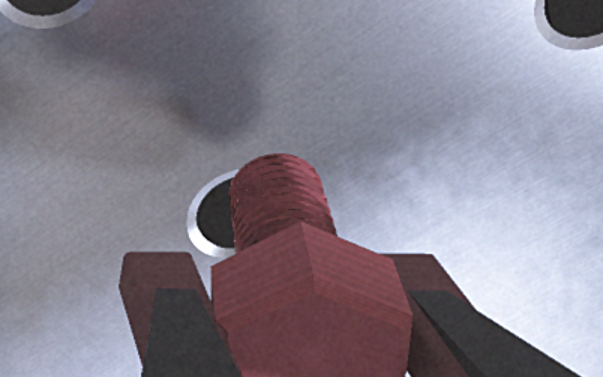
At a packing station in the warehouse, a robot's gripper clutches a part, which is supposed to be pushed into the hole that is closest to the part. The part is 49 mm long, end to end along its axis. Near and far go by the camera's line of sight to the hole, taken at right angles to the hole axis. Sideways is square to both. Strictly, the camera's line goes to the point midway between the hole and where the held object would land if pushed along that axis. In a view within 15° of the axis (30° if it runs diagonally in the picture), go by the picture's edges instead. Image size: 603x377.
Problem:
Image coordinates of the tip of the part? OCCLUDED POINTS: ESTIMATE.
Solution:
(274, 190)

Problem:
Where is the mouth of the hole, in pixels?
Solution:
(241, 214)

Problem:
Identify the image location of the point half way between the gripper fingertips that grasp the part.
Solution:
(273, 271)

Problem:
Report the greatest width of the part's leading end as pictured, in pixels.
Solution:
87 px

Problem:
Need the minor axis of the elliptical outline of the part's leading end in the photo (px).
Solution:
69 px

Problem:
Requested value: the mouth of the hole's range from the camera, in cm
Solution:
20.9 cm

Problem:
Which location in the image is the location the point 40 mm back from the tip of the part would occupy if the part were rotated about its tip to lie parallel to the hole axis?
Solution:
(358, 331)

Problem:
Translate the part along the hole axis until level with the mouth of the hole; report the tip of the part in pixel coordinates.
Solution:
(249, 148)

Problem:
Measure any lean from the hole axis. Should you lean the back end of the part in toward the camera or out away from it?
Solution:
away

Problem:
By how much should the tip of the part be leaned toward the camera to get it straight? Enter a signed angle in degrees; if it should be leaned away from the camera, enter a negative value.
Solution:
7°

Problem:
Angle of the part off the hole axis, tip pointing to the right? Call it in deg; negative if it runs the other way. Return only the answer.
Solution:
+9

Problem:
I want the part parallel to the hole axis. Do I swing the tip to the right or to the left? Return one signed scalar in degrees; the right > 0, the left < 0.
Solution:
-9

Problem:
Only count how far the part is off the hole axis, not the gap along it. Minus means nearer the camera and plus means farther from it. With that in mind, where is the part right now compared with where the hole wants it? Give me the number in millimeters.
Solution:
-13.3 mm
